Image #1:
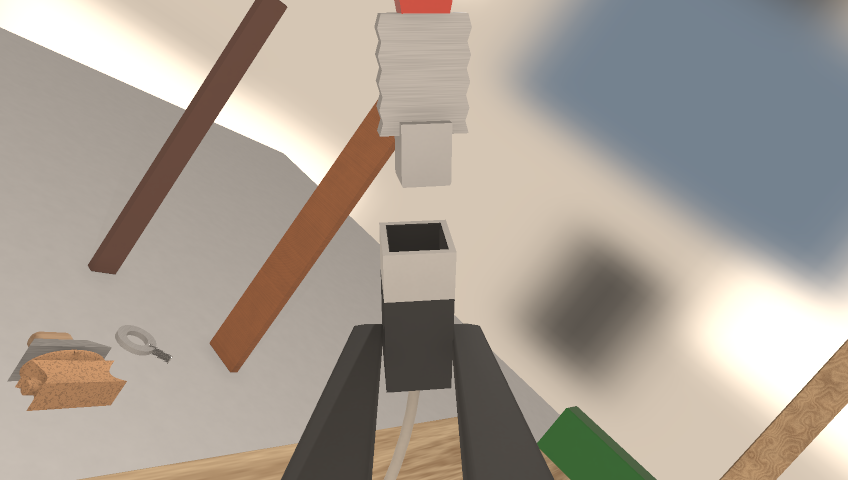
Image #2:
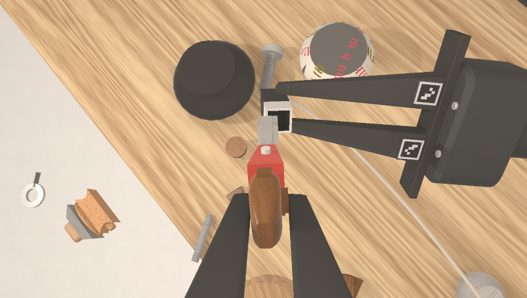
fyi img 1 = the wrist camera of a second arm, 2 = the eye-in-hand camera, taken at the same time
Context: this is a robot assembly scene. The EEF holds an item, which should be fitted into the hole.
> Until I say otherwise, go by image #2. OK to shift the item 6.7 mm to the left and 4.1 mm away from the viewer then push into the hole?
Not yet. That move goes the wrong way. Tilt the item's rear end 5.6° to the right, pivoting on its tip. Turn it 3.4° clockwise, as seen from its rear end. Move the item 6.7 mm to the right and 4.1 mm away from the viewer. Then slide it straight in.

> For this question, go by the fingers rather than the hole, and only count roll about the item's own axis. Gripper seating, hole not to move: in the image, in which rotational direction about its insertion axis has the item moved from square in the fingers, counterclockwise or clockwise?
Counterclockwise

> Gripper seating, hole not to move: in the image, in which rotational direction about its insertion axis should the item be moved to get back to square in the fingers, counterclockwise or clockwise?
Clockwise
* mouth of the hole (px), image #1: [416, 236]
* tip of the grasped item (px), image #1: [422, 179]
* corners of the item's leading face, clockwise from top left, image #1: [396, 174], [440, 172], [449, 185], [402, 187]
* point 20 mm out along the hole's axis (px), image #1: [416, 155]
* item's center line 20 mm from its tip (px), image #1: [422, 93]
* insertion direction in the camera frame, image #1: [0.00, 0.88, 0.47]
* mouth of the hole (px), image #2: [278, 120]
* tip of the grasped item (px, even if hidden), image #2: [268, 125]
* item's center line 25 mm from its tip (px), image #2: [267, 143]
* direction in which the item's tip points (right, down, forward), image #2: [0.03, -0.44, 0.90]
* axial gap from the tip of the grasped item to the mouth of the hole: 11.1 mm
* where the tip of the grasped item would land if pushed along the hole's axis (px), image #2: [266, 117]
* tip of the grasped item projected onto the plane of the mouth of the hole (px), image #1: [422, 221]

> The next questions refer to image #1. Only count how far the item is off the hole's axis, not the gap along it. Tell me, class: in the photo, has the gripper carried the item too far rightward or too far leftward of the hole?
It has carried it too far rightward.

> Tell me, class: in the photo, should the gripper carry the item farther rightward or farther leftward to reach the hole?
It should carry it farther leftward.
